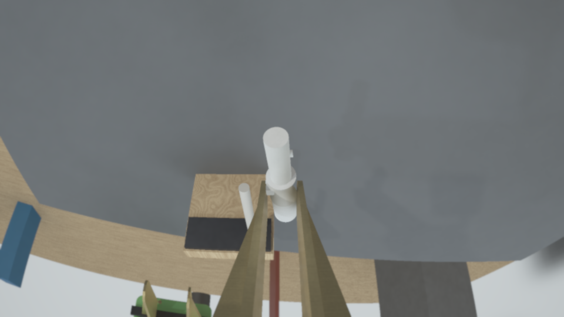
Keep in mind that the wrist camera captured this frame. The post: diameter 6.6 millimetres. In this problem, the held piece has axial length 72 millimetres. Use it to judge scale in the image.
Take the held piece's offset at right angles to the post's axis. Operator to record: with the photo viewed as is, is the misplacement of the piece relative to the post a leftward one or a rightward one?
Rightward
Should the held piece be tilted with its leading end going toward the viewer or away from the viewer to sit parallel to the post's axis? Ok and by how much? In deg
6 degrees toward
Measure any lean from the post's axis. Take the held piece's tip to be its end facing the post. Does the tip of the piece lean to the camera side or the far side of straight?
It leans to the far side, by 6°.
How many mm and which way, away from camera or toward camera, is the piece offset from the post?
20.1 mm toward the camera.
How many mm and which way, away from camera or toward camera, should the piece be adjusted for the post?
20.1 mm away from the camera.
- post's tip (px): (243, 187)
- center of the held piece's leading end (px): (285, 211)
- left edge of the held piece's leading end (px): (274, 212)
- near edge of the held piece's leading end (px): (287, 222)
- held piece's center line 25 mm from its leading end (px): (283, 192)
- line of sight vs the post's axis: 32 degrees
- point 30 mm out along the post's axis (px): (238, 157)
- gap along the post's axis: 0.29 cm
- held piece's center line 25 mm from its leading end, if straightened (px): (286, 187)
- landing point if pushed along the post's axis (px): (285, 213)
